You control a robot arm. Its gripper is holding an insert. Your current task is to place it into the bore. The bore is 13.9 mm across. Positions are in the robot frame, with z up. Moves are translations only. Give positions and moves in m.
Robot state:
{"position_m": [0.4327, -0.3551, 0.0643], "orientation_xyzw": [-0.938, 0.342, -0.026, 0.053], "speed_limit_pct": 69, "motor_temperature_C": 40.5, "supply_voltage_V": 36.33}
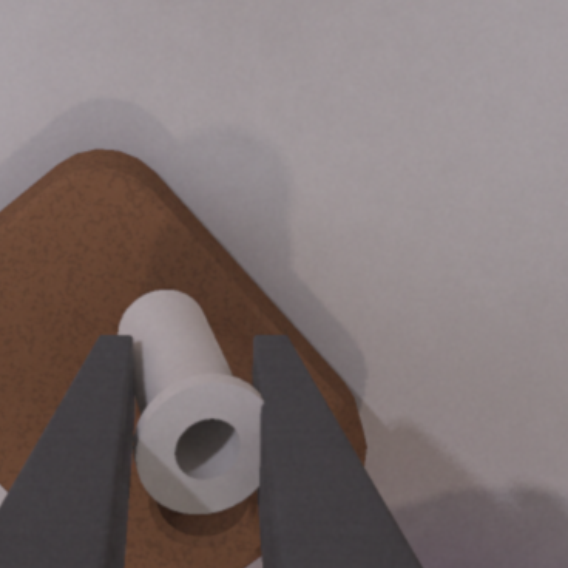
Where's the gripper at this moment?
[0.4327, -0.3551, 0.0643]
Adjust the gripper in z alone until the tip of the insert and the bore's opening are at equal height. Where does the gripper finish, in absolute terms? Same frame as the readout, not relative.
[0.4327, -0.3551, 0.0554]
